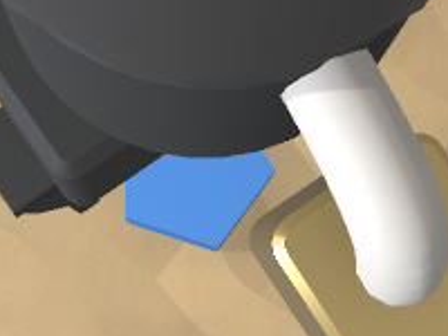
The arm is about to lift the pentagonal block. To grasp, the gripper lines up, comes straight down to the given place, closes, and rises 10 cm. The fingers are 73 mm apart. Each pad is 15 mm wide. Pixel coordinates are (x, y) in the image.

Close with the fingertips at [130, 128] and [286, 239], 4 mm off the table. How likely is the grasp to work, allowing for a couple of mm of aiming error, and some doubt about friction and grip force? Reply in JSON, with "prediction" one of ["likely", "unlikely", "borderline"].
{"prediction": "borderline"}
